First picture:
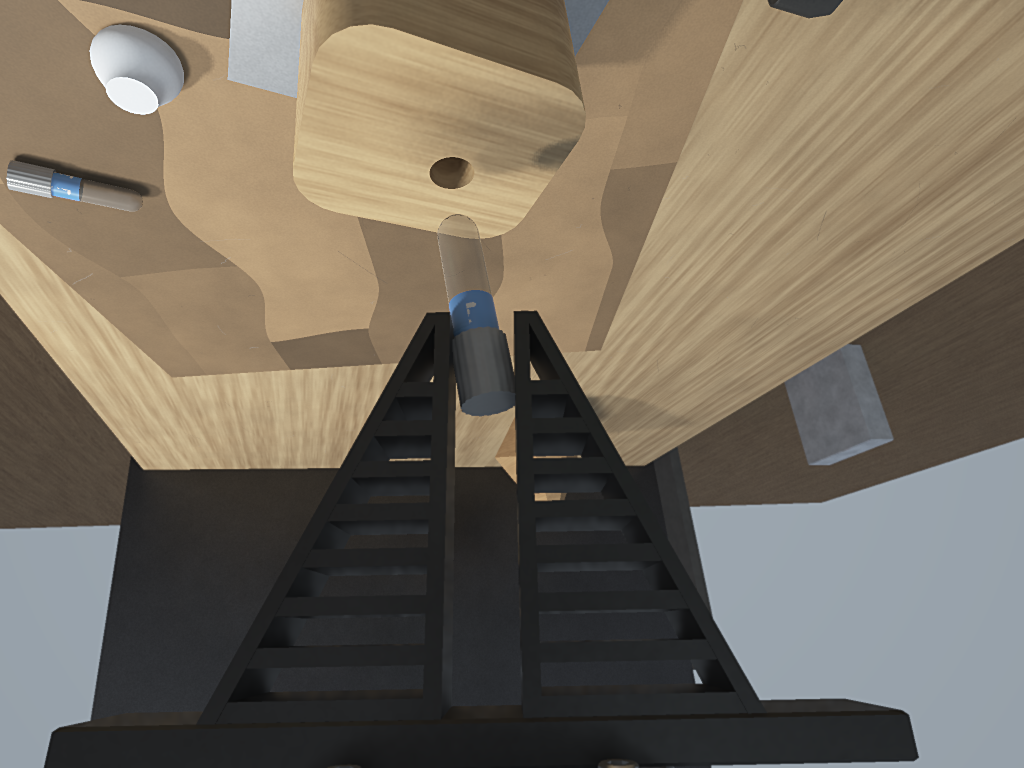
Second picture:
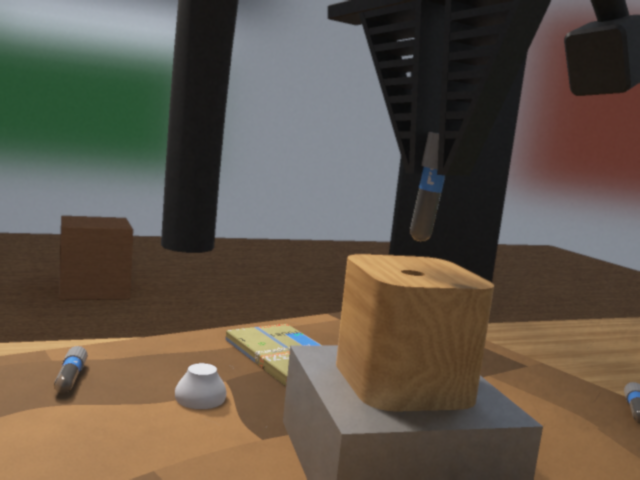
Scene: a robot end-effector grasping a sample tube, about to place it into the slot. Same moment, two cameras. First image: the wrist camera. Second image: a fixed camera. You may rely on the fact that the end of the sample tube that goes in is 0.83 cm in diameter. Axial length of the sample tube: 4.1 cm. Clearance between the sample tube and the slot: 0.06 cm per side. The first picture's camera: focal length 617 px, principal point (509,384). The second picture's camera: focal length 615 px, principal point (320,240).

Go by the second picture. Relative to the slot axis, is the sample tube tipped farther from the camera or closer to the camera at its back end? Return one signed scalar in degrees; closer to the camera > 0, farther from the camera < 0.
2

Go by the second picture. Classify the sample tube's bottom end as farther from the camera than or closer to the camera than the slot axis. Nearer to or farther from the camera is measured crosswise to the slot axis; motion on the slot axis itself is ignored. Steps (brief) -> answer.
The second picture: leading end at (418,240), slot at (412,272)
The first picture: leading end at (455,219), slot at (452,173)
Let g be the gap along the axis, d the offset away from the second picture's camera, and s the offset to the right in the second picture
s ≈ 0.6 mm
In the second picture it looks 12.6 mm out along the axis: 0.98 g + 0.21 d = 12.6
In the first picture it looks 0.0 mm across the axis (right is positive): -0.67 d + 0.74 s = 0.0
Solving: g = 12.7 mm, d = 0.7 mm
Answer: farther

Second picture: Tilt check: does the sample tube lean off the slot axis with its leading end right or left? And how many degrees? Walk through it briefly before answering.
Leading end at (418,240)
30 mm back along its center line: (436,163)
If it were straight, that would be at (429,162)
The difference has a component of 7.2 px right
At about 2.7 px/mm, that's 7.2 / 2.7 = 2.7 mm
Its back end leans asin(2.7 / 30) = 5° that way, so its leading end points left
Answer: 5 degrees left

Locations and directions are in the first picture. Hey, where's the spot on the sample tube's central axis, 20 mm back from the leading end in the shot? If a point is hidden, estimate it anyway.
(471,302)

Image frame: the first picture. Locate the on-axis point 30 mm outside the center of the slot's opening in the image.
(460,295)

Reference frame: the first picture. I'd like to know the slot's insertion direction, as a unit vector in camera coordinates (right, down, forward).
[-0.09, -0.92, 0.39]

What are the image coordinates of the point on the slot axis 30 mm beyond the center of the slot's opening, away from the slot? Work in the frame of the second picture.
(422,196)

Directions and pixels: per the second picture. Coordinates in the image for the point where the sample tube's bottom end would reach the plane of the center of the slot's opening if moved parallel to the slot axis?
(414,272)

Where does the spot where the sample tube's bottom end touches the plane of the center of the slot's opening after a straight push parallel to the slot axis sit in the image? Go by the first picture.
(451,170)
